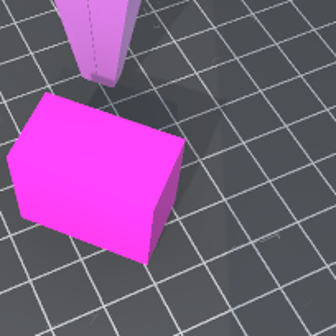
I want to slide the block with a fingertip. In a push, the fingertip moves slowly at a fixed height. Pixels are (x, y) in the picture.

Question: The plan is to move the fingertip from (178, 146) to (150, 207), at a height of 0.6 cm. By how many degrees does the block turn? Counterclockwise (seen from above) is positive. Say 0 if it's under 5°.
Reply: -24
